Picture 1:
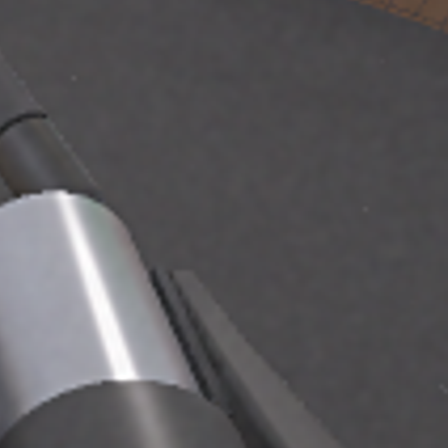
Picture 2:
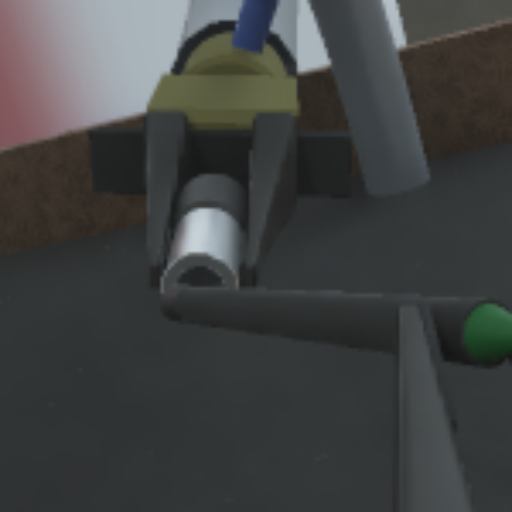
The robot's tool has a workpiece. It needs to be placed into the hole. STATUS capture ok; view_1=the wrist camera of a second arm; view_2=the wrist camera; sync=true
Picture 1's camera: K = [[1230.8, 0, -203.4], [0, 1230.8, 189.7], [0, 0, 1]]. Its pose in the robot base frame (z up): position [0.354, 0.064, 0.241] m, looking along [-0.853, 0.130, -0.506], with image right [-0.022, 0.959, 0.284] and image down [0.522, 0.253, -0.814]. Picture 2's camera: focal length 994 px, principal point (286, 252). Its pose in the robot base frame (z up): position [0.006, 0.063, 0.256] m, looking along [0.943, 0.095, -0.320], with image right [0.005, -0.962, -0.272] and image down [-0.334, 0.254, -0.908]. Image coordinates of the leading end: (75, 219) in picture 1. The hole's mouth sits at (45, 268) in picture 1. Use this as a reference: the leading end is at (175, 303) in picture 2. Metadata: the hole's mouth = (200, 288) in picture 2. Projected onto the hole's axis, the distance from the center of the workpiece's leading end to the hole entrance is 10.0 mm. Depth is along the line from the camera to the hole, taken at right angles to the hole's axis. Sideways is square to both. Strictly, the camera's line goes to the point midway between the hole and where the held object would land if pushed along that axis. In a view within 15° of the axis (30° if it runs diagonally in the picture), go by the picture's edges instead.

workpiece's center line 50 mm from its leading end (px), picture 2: (254, 310)
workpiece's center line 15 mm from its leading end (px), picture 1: (12, 130)

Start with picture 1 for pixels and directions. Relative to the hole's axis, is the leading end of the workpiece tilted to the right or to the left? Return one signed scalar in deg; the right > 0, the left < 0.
+14

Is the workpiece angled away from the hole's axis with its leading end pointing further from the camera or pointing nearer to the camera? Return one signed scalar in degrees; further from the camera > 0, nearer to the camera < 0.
+30
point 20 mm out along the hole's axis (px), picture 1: (18, 183)
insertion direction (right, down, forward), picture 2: [-0.01, -0.38, 0.92]
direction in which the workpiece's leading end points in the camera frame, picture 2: [-0.41, 0.02, 0.91]
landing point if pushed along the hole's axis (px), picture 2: (179, 286)

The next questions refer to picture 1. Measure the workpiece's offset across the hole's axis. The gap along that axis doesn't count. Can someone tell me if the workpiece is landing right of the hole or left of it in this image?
It's landing right of it.
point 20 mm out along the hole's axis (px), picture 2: (194, 323)
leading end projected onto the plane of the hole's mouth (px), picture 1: (93, 264)
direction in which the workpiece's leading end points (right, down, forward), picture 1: [0.40, 0.73, -0.56]

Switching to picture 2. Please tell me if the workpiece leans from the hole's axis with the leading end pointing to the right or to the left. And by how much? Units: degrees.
left, 19°

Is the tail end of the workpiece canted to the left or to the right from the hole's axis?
right
